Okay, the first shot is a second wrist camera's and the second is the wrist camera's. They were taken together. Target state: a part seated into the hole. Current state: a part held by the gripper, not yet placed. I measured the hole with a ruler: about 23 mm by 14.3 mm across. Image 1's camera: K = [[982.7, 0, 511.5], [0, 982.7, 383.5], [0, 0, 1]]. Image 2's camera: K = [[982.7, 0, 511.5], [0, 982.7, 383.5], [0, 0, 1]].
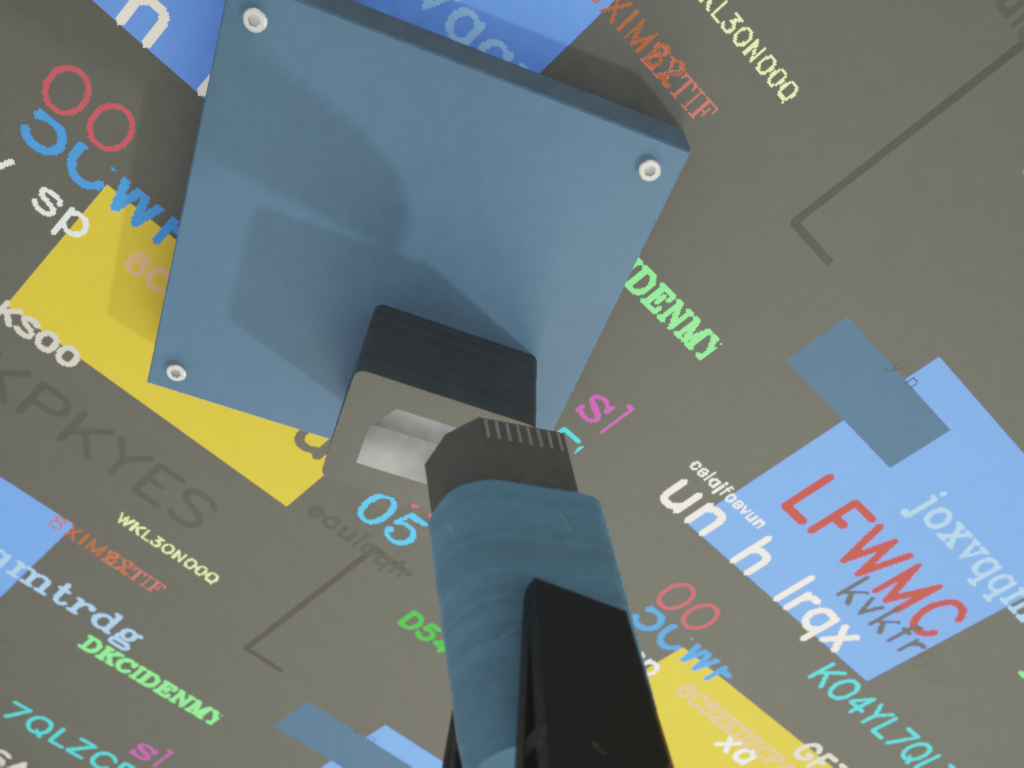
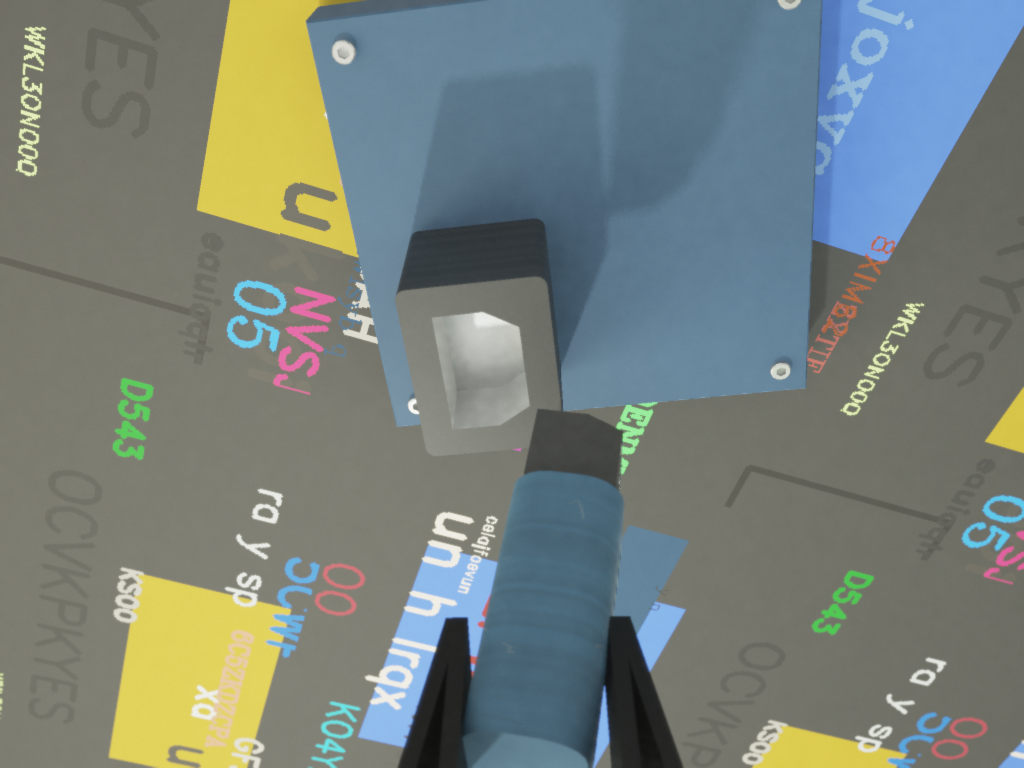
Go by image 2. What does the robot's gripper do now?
Swing the part's tail end 10 degrees right and 18 degrees towards the camera, pivoting on its tip. Twist it 6 degrees counterclockwise, as seen from its tail end. Move the part 16.4 mm left and 7.9 mm towards the camera. Then guide it straight in.

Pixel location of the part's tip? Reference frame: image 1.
(502, 449)

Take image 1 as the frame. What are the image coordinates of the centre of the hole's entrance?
(427, 452)

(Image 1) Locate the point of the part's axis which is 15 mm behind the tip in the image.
(518, 526)

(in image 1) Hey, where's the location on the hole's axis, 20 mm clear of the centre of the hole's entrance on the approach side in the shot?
(414, 524)

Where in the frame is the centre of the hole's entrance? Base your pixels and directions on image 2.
(483, 371)

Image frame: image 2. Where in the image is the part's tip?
(580, 454)

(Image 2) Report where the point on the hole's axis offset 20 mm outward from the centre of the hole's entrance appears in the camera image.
(478, 438)

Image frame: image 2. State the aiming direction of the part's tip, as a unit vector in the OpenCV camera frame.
[0.18, -0.76, 0.63]

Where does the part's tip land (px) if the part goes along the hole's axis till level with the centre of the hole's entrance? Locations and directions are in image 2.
(577, 408)

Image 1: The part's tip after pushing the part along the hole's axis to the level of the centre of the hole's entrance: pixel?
(505, 403)
